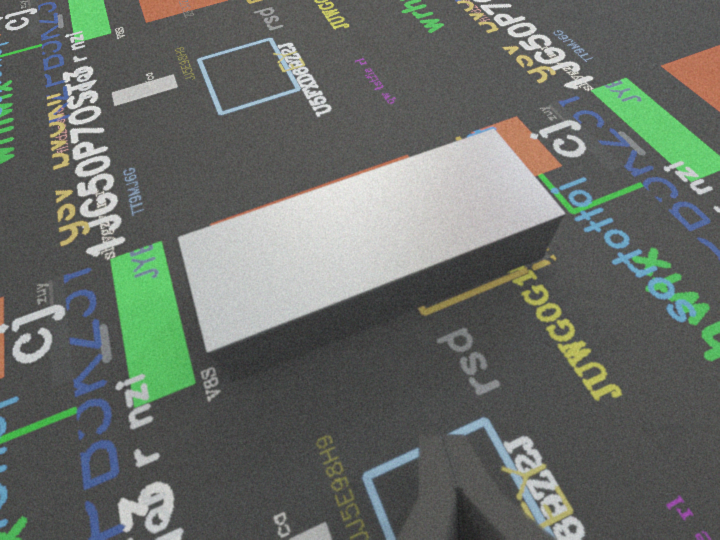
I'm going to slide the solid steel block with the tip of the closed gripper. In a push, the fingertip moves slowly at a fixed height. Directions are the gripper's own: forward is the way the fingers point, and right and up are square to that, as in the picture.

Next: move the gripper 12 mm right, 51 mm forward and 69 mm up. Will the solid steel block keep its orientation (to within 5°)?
No

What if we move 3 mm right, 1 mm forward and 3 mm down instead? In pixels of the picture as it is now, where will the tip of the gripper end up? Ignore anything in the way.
(453, 480)

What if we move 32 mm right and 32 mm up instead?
(586, 320)
